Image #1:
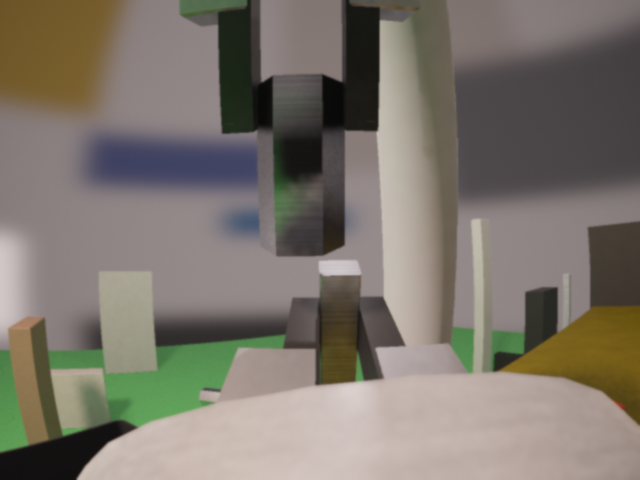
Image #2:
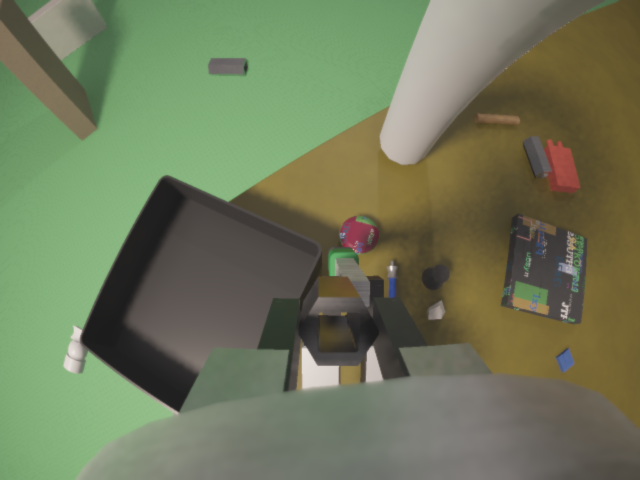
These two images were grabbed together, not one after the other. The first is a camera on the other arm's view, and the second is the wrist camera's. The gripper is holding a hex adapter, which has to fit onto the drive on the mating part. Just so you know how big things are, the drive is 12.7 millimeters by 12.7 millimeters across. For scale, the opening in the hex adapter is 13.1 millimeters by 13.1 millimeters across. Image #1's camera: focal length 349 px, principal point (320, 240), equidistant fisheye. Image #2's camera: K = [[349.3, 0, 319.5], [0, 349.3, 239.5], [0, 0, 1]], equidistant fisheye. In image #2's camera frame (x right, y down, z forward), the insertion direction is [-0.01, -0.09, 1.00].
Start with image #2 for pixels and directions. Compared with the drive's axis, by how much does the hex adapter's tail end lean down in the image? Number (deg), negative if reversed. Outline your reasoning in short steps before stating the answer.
Leading end at (332, 301)
30 mm back along its center line: (335, 317)
If it were straight, that would be at (336, 322)
The difference has a component of 4.9 px up in the image
At about 2.58 px/mm, that's 4.9 / 2.58 = 1.9 mm
Its tail end leans asin(1.9 / 30) = 4° that way, so its leading end points down in the image
Answer: -4
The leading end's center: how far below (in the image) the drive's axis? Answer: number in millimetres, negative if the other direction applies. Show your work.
Leading end at (332, 301), drive at (356, 294)
Gap along the axis ≈ 7.4 mm
Pushed straight on, it lands at (332, 297)
Its miss has a component of 2.6 px down in the image
Scale that way ≈ 2.06 px/mm
Offset = 2.6 / 2.06 = 1.3 mm
Answer: +1.3
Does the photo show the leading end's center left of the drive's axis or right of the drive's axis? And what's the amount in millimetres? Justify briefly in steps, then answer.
Leading end at (332, 301), drive at (356, 294)
Gap along the axis ≈ 7.4 mm
Pushed straight on, it lands at (332, 297)
Its miss has a component of 24.4 px left
Scale that way ≈ 2.12 px/mm
Offset = 24.4 / 2.12 = 11.5 mm
Answer: 11.5 mm left
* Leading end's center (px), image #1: (302, 246)
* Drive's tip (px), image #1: (339, 267)
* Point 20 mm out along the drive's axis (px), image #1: (340, 204)
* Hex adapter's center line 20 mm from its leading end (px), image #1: (301, 180)
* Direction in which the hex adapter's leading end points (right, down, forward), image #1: [0.01, 0.97, 0.22]
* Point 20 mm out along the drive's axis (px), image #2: (361, 305)
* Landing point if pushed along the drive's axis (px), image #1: (302, 269)
